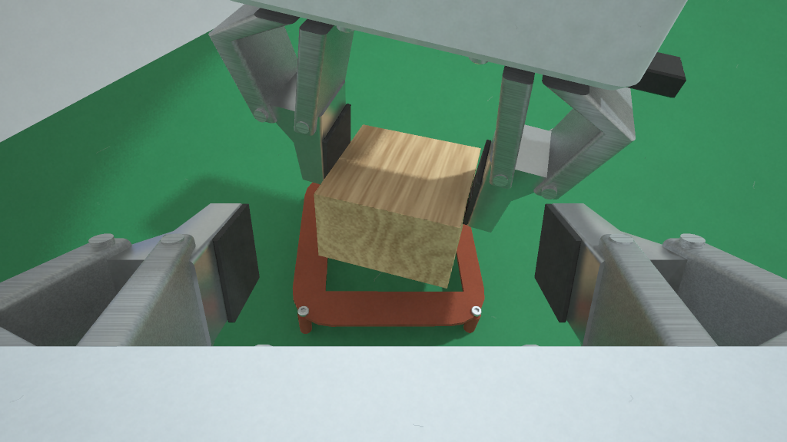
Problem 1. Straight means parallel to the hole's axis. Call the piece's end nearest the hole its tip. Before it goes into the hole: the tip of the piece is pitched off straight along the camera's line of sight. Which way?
Toward the lens
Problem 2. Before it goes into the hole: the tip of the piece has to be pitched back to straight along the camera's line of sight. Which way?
Away from the lens
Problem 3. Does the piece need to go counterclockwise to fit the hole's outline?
Yes
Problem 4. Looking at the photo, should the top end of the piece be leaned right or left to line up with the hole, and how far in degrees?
Right, 2°
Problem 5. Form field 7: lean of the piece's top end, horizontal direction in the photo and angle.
Left, 2°
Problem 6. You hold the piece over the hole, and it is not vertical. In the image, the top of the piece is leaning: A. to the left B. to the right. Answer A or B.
A
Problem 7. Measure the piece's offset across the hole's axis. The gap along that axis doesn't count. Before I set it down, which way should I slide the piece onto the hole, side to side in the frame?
Left
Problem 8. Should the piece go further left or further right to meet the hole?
left
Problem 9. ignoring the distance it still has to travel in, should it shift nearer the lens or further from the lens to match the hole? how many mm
further from the lens, 7.4 mm
